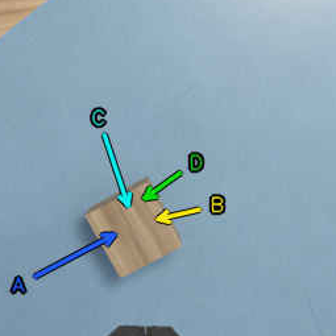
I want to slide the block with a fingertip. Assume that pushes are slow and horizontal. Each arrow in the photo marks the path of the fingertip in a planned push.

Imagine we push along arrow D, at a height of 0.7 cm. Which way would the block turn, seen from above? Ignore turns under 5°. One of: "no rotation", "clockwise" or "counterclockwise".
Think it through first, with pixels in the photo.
The push goes from [180, 172] to [144, 198].
In the photo, it goes mostly left.
The center of mass is at [134, 226].
The push's line passes above the center of mass.
Pushing left, above the center of mass, turns it counterclockwise.
Answer: counterclockwise
